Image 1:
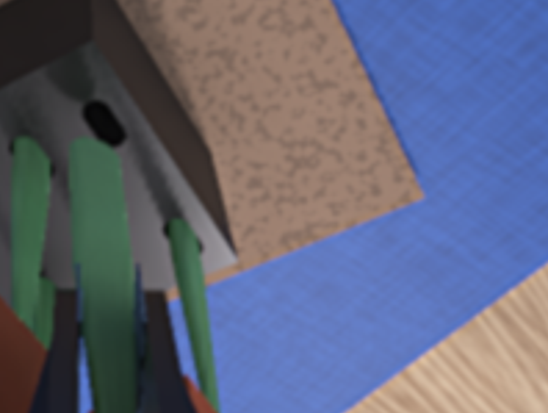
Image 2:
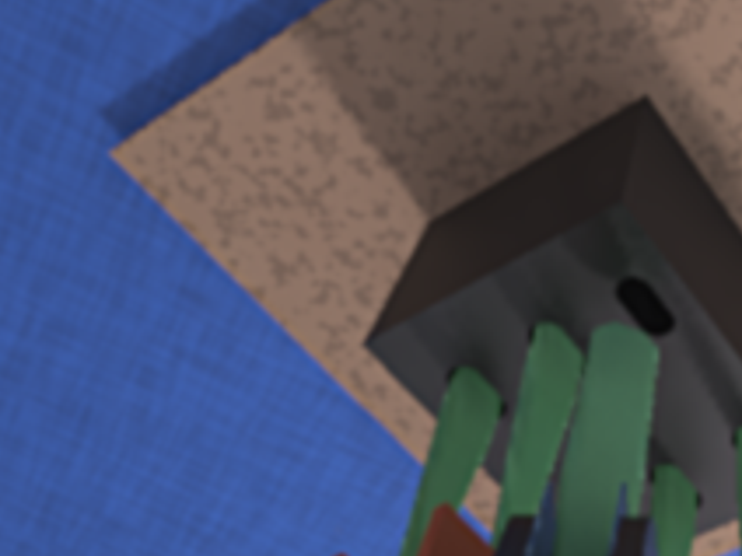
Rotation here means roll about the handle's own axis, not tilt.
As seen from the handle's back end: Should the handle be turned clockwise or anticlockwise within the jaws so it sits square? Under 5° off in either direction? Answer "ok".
anticlockwise
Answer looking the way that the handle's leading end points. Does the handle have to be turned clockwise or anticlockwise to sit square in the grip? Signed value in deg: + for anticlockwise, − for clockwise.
25
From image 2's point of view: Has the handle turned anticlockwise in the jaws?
no
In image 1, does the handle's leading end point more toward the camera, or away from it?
away
